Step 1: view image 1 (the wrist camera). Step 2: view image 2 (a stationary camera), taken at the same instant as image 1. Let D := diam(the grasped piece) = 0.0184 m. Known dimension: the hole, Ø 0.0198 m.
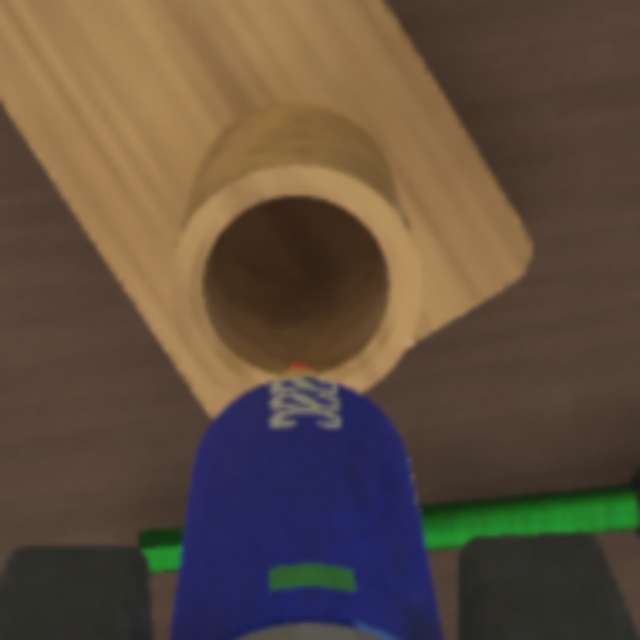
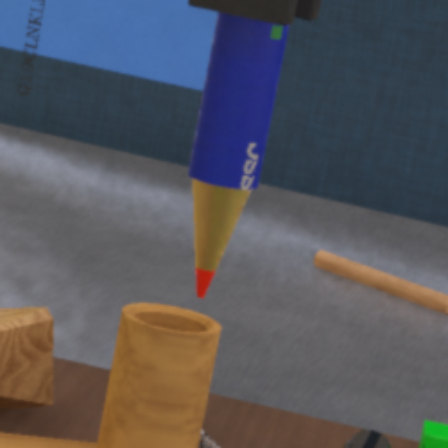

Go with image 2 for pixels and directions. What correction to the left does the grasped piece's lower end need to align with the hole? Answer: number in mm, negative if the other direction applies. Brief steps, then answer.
Leading end at [200, 297], hole at [171, 318]
Gap along the axis ≈ 7.6 mm
Pushed straight in, it lands at [194, 324]
Its miss has a component of 24.1 px to the right
Scale that way ≈ 3.82 px/mm
Offset = 24.1 / 3.82 = 6.3 mm
Answer: 6.3

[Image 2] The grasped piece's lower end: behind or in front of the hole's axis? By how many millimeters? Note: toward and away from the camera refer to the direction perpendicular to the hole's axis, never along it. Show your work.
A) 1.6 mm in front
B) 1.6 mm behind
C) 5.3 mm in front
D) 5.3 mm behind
Image 2: leading end at [200, 297], hole at [171, 318]
Image 1: leading end at [298, 371], hole at [296, 290]
Let g be the gap along the axis, d the offset away from image 2's camera, and s the offset to the right in image 2
s ≈ 6.3 mm
In image 2 it looks 6.9 mm out along the axis: 0.97 g + 0.25 d = 6.9
In image 1 it looks 0.0 mm across the axis (right is positive): 0.97 d + 0.25 s = 0.0
Solving: g = 7.5 mm, d = -1.6 mm
Answer: A

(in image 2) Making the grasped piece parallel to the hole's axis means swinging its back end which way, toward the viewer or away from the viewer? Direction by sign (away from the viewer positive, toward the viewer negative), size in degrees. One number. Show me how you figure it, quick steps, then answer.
If it were straight, the grasped piece would be seen about 76° from end-on
It's seen about 76° from end-on
Its back end leans 76 - 76 = 0°
Answer: 0

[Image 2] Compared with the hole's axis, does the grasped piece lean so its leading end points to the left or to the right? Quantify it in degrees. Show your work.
Leading end at [200, 297]
50 mm back along its center line: [235, 110]
If it were straight, that would be at [235, 110]
The difference has a component of 0.0 px to the left
At about 3.91 px/mm, that's 0.0 / 3.91 = 0.0 mm
Its back end leans asin(0.0 / 50) = 0° that way
Answer: 0 deg
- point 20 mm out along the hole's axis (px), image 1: [297, 343]
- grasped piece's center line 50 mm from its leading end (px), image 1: [303, 567]
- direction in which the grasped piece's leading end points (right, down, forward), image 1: [0.00, -0.21, 0.98]
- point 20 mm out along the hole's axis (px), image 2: [185, 245]
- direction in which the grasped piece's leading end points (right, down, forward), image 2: [-0.17, 0.97, 0.18]
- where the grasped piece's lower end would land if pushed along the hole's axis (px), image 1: [298, 350]

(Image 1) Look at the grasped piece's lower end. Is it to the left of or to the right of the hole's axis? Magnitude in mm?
0.0 mm
